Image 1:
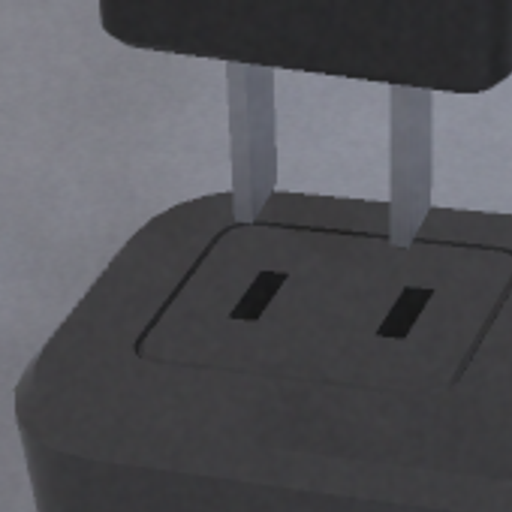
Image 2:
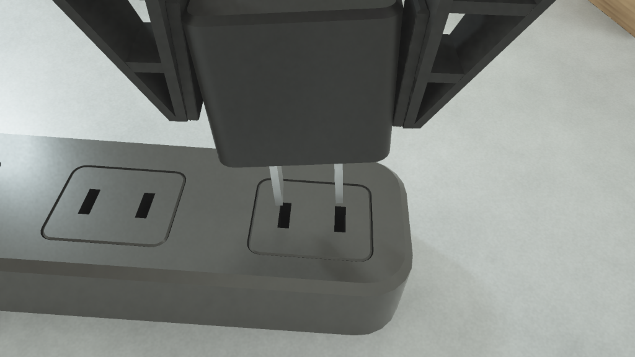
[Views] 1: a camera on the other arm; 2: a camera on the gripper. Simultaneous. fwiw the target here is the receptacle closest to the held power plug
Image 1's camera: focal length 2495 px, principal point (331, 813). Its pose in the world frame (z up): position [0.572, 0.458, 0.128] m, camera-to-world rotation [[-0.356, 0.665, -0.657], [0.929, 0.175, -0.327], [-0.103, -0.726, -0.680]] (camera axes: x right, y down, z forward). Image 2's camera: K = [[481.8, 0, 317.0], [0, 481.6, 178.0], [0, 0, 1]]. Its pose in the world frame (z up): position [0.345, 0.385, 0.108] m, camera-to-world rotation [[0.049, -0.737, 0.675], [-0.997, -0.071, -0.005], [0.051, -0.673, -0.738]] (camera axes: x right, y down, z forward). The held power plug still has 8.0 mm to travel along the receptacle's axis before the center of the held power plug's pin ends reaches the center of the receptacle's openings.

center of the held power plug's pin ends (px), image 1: (333, 217)
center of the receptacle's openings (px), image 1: (331, 303)
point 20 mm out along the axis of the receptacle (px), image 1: (303, 74)
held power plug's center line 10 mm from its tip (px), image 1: (330, 102)
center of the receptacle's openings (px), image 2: (312, 217)
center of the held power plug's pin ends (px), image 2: (309, 194)
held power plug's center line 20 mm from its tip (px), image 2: (303, 123)
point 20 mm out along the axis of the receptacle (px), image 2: (316, 154)
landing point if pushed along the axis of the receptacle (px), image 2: (307, 217)
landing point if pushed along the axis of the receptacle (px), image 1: (343, 304)
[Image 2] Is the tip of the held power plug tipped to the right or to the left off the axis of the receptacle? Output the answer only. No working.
right
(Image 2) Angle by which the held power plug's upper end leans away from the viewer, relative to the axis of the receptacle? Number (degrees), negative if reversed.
1
